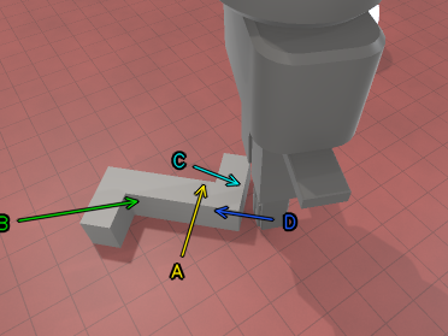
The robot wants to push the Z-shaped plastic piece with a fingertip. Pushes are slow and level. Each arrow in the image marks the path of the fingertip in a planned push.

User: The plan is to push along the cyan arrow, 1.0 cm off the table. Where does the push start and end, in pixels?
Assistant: From (194, 166) to (237, 183)

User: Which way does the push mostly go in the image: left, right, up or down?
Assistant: right

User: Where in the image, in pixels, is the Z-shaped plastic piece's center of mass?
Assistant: (173, 199)

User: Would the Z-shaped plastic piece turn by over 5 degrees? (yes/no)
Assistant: yes
